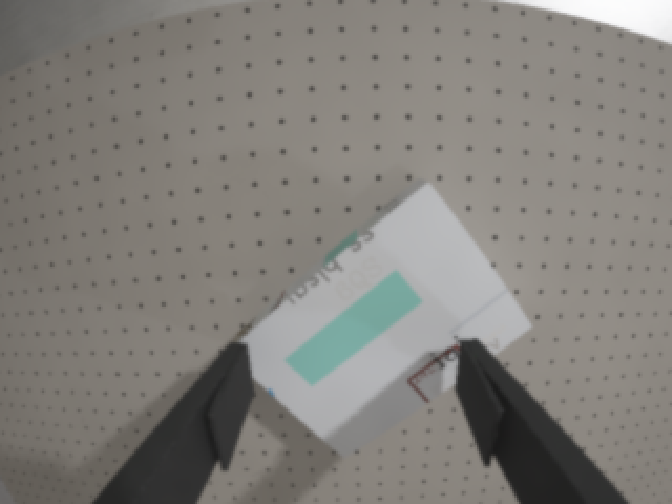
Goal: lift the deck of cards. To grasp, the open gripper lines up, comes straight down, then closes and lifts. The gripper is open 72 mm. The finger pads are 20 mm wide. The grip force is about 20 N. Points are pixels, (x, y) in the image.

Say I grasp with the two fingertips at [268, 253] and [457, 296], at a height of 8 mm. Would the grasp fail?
Yes
